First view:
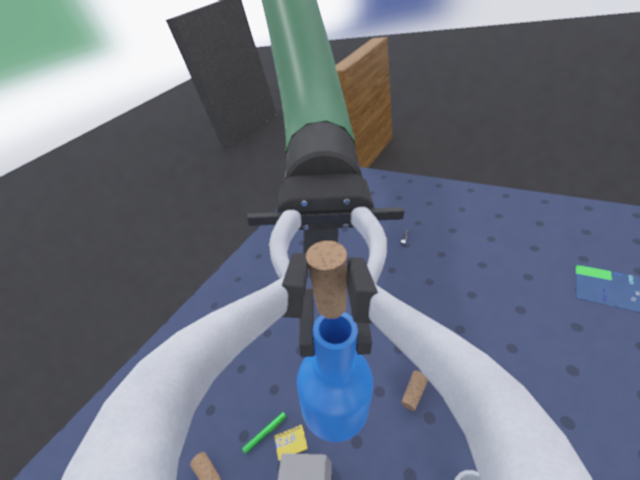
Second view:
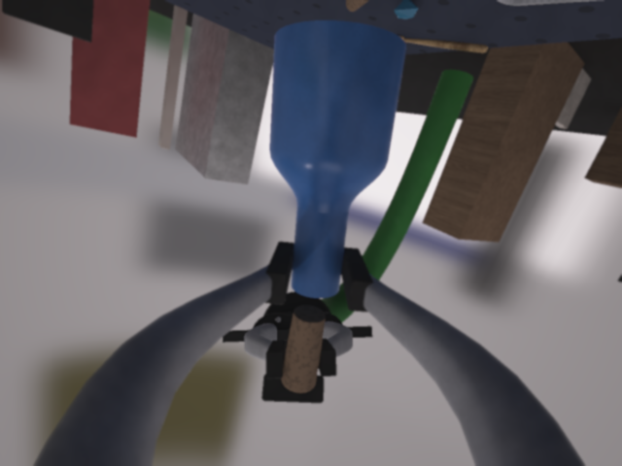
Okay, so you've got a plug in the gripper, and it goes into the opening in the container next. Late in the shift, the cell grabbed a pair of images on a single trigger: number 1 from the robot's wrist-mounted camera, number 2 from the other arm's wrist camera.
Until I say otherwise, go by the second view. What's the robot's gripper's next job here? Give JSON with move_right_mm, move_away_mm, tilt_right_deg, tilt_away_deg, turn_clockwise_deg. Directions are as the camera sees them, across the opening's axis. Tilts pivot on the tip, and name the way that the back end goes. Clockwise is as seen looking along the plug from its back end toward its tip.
{"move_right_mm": 1.2, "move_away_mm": 6.6, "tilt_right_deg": 3, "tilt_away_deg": 0, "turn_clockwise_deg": 0}
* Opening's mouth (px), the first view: (335, 328)
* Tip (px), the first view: (331, 306)
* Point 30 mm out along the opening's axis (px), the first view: (335, 292)
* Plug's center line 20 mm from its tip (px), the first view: (329, 280)
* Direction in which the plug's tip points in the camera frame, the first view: [0.09, 0.73, 0.67]
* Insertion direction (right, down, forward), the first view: [0.03, 0.74, 0.68]
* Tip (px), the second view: (309, 313)
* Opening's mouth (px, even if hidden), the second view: (315, 286)
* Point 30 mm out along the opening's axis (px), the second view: (309, 340)
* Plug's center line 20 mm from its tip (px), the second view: (303, 350)
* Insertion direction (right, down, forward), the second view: [0.09, -0.95, -0.28]
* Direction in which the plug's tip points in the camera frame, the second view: [0.15, -0.95, -0.28]
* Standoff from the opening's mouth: 10.9 mm
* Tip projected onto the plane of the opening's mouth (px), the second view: (311, 292)
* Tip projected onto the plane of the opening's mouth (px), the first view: (331, 318)
